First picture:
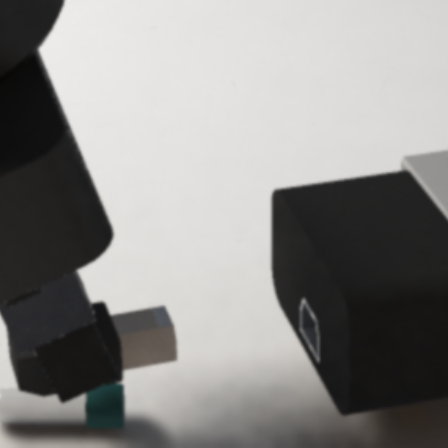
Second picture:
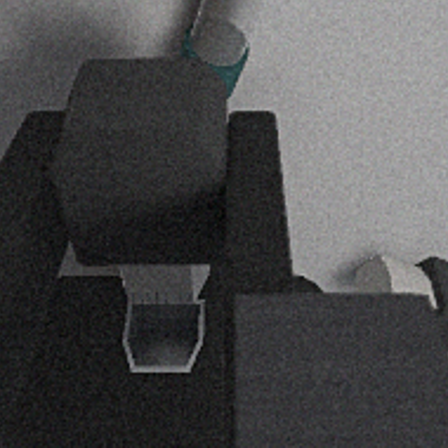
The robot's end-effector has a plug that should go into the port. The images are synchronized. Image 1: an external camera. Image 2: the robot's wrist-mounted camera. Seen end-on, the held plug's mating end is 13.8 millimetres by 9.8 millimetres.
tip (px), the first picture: [170, 330]
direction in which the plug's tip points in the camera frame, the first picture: [0.97, -0.14, 0.17]
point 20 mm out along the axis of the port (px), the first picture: [237, 339]
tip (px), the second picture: [165, 268]

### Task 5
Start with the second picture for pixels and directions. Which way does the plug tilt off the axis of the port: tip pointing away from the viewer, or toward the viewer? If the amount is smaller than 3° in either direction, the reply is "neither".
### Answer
neither

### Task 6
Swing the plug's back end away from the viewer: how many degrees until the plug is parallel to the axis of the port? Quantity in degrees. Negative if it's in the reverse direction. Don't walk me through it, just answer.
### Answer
-1.1
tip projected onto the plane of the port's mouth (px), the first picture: [305, 308]
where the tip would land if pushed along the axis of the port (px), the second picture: [178, 358]

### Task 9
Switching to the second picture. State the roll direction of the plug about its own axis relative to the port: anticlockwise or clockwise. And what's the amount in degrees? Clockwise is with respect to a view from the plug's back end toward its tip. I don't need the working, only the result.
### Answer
0.4° clockwise
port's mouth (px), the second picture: [163, 334]
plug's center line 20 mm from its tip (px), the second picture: [154, 198]
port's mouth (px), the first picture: [309, 327]
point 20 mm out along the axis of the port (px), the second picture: [155, 289]

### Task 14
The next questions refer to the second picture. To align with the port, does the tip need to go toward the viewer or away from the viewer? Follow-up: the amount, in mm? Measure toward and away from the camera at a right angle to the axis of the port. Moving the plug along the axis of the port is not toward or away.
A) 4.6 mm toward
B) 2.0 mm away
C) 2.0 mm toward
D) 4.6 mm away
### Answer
D

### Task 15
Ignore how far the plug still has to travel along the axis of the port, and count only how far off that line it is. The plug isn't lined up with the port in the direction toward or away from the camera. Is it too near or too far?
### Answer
Too near
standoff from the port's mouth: 37.5 mm
